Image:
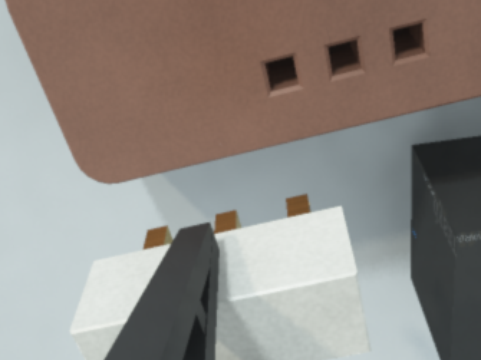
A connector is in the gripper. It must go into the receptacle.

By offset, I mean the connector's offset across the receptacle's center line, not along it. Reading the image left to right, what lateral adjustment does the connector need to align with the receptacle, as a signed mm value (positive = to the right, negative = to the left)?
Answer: +24.2 mm

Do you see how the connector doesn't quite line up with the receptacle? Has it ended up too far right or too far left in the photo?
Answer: It's ended up too far left.

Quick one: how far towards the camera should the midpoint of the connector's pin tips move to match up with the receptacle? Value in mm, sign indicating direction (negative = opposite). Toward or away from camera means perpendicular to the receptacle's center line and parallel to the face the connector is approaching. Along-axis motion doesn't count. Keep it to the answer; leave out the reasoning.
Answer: 14.5

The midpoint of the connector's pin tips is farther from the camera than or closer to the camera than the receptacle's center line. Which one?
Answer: farther

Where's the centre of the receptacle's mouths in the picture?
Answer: (345, 59)

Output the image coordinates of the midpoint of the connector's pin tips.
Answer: (228, 221)

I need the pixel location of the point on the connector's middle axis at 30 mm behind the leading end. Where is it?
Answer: (223, 331)

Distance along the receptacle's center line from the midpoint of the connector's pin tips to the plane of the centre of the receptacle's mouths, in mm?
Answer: 28.4 mm

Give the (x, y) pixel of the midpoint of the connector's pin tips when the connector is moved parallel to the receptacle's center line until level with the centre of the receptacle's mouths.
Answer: (231, 153)

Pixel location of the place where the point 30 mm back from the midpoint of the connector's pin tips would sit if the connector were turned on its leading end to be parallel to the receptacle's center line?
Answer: (224, 331)
